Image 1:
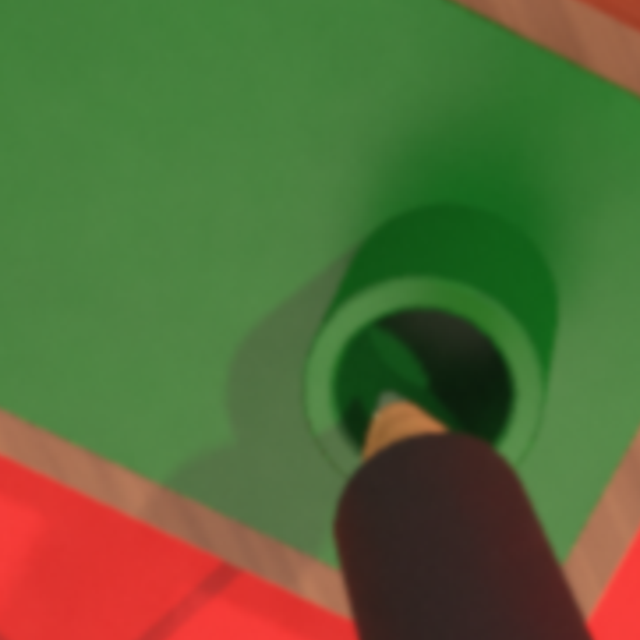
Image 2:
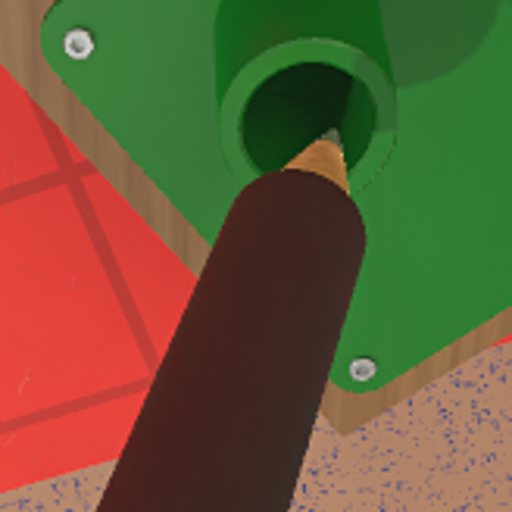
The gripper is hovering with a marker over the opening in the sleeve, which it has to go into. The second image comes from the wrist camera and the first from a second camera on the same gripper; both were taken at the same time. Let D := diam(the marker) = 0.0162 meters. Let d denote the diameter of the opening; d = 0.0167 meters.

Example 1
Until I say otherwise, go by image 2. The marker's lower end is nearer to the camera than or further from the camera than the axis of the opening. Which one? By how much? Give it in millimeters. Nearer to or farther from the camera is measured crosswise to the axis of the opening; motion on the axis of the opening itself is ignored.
further, 1.4 mm
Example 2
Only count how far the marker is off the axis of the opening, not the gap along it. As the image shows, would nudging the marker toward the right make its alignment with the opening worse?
Yes
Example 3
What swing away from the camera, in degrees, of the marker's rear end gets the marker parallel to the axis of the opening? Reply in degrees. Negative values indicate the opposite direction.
8
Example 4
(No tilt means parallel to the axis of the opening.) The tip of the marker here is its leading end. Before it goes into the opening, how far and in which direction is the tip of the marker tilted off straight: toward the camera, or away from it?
8° away from the camera
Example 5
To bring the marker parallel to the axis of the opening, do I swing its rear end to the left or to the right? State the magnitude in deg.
right, 11 degrees
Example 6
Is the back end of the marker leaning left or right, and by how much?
Left, 11°
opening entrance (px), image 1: (422, 394)
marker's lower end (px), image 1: (388, 400)
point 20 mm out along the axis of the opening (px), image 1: (397, 475)
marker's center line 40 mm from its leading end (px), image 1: (450, 576)
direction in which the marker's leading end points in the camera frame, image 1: [-0.24, -0.27, 0.93]
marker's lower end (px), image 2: (332, 136)
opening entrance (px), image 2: (308, 128)
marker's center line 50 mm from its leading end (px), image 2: (263, 324)
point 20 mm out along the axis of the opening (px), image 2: (318, 212)
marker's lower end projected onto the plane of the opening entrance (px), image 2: (332, 134)
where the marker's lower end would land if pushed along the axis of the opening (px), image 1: (389, 399)
